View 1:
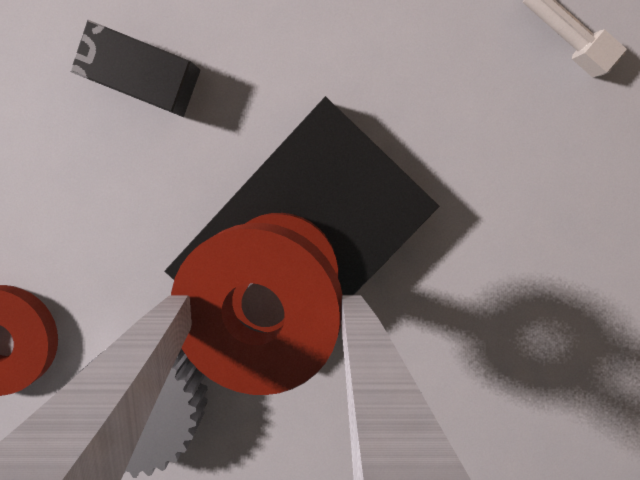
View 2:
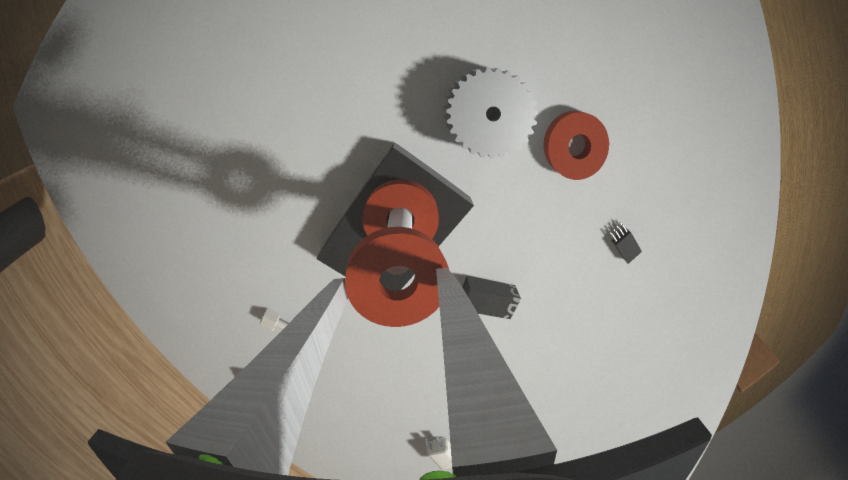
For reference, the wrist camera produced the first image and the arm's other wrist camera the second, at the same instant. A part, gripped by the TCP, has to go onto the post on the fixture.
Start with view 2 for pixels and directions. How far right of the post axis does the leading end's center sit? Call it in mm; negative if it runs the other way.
0.6

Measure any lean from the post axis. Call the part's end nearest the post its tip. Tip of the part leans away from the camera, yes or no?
Yes

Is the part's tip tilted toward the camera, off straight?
No.

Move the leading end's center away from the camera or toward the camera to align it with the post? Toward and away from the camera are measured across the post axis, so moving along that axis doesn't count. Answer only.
Toward

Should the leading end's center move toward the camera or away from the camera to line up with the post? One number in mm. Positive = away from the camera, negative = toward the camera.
-1.7

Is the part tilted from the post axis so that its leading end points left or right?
Left

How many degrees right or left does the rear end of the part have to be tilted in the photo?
7° left.
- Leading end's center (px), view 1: (261, 303)
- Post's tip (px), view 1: (265, 304)
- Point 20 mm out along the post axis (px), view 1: (256, 323)
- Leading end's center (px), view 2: (396, 274)
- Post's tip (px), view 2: (396, 262)
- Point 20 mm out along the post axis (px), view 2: (393, 288)
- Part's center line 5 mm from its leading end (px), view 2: (397, 279)
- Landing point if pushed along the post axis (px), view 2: (397, 265)
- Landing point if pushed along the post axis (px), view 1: (264, 297)

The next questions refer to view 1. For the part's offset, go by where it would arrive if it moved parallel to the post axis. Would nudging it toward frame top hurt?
Yes

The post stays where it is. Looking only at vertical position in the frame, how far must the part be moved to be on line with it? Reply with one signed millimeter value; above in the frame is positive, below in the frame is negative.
-1.8 mm
